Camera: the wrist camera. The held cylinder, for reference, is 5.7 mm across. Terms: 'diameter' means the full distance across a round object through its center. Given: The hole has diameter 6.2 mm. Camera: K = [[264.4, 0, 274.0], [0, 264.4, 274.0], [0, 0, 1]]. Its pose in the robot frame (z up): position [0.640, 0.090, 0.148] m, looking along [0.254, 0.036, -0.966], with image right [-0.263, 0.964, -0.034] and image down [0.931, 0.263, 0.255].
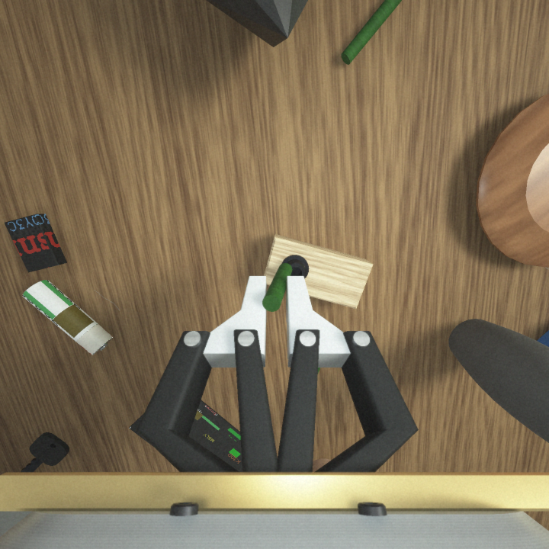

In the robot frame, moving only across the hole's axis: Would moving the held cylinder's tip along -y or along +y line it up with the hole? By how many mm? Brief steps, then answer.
Move right ≈ 4.9 mm, along [-0.26, 0.96, 0.00]
Move toward the bottom of the picture ≈ 5.3 mm, along [0.96, 0.26, 0.00]
y: 4.9 × 0.96 + 5.3 × 0.26 = 6.1 mm
Answer: +y, 6.1 mm
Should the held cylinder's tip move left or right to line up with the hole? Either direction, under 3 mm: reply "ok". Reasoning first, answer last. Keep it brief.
Tip at (285, 269), hole at (295, 273)
Gap along the axis ≈ 14.1 mm
Pushed straight in, it lands at (285, 262)
Its miss has a component of 10.5 px left
Scale that way ≈ 2.13 px/mm
Offset = 10.5 / 2.13 = 4.9 mm
Answer: right
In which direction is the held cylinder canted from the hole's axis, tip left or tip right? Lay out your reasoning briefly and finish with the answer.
Tip at (285, 269)
30 mm back along its center line: (272, 301)
If it were straight, that would be at (286, 292)
The difference has a component of 14.0 px left
At about 3.22 px/mm, that's 14.0 / 3.22 = 4.3 mm
Its rear end leans asin(4.3 / 30) = 8° that way, so its tip points right
Answer: right
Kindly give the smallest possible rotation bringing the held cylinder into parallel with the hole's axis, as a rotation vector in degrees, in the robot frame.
[-6, -8, 0]
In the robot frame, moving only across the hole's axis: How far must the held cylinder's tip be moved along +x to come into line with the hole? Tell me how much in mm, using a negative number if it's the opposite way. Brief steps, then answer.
Move right ≈ 4.9 mm, along [-0.26, 0.96, 0.00]
Move toward the bottom of the picture ≈ 5.3 mm, along [0.96, 0.26, 0.00]
x: 4.9 × -0.26 + 5.3 × 0.96 = 3.8 mm
Answer: +3.8
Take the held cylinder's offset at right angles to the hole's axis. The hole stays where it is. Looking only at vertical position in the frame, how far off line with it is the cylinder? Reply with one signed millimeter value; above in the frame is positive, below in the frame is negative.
+5.3 mm
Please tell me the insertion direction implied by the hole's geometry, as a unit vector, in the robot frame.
[0.00, 0.00, -1.00]
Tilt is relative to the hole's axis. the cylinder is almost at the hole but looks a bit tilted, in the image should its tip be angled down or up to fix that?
its tip should be angled down.
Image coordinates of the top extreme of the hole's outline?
(295, 267)
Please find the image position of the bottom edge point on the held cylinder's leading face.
(285, 275)
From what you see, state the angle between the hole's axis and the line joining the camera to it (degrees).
15 degrees
